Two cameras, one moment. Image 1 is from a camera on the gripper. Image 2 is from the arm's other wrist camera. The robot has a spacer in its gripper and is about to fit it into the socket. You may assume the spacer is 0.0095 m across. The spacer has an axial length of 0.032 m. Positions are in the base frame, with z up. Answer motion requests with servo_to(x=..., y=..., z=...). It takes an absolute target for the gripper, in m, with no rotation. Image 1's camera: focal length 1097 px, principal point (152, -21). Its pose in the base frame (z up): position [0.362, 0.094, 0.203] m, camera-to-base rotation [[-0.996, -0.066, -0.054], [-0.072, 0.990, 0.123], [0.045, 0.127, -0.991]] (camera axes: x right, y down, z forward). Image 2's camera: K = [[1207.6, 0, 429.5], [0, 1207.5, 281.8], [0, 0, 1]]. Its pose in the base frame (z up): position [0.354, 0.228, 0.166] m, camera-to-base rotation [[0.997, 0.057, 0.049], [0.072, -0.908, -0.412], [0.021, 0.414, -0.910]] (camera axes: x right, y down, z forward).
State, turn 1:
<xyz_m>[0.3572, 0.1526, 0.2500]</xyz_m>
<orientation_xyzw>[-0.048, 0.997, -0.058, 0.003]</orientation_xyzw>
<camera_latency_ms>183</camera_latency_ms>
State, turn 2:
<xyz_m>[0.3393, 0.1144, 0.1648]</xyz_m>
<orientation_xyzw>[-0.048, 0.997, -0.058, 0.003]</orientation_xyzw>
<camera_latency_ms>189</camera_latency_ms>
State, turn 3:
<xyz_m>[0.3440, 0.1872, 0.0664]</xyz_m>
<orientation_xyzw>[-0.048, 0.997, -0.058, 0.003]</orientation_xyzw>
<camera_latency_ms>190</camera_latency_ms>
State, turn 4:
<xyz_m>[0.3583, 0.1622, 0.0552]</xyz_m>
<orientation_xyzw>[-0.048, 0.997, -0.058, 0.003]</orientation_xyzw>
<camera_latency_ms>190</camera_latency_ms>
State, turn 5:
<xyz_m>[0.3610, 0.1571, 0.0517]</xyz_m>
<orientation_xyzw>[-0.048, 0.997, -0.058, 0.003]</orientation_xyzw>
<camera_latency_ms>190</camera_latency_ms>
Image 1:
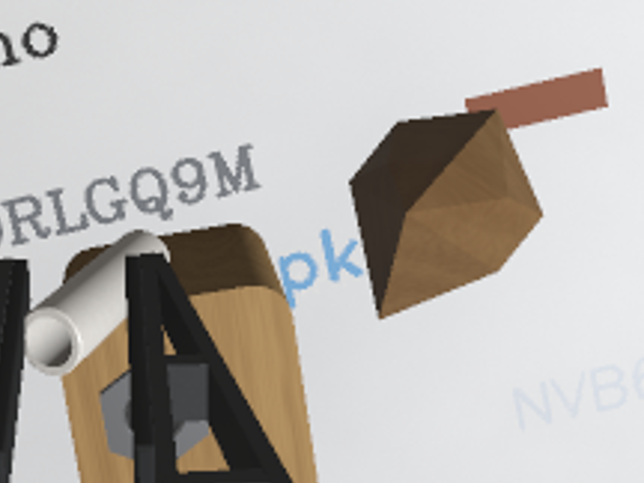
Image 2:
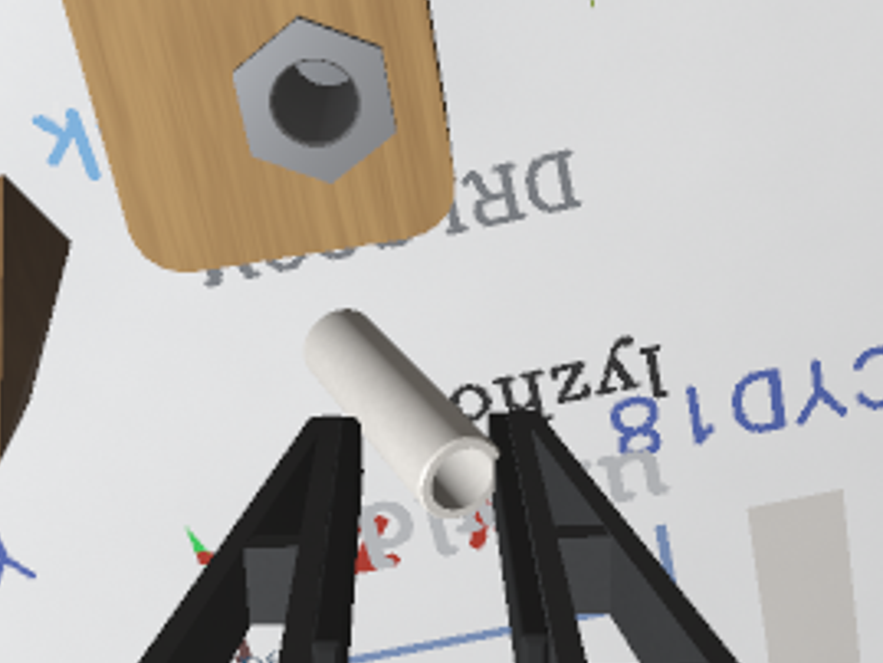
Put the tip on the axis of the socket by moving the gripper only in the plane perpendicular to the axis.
servo_to(x=0.3568, y=0.1858, z=0.0517)

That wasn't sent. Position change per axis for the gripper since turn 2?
[0.0217, 0.0427, -0.1131]
